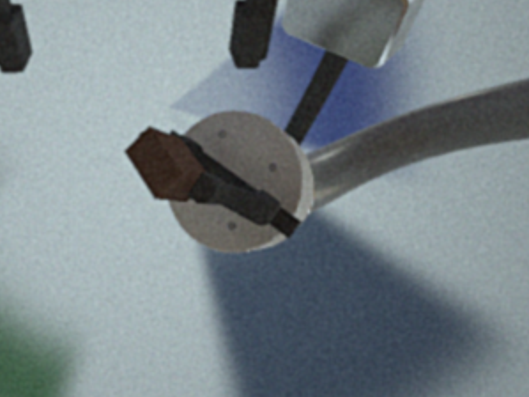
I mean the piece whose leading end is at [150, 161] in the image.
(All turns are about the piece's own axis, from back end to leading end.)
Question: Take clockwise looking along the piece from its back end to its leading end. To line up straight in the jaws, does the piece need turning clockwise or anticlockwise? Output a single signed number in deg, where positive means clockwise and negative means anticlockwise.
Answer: 16.1
